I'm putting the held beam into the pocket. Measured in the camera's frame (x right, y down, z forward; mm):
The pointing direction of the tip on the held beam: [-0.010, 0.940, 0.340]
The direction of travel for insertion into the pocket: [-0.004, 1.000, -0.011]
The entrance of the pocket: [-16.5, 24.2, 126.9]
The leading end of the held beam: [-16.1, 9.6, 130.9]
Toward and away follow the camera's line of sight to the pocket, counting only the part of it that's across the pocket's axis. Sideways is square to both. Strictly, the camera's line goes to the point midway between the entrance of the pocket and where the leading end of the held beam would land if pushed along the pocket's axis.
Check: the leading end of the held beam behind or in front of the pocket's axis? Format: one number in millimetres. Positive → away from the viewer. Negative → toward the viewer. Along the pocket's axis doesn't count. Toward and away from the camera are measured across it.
+3.7

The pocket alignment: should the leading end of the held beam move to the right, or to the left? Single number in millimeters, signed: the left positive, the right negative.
+0.8

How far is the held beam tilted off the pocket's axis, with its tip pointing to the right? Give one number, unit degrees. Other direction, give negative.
+2

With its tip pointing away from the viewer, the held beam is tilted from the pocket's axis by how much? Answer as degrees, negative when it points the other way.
+20
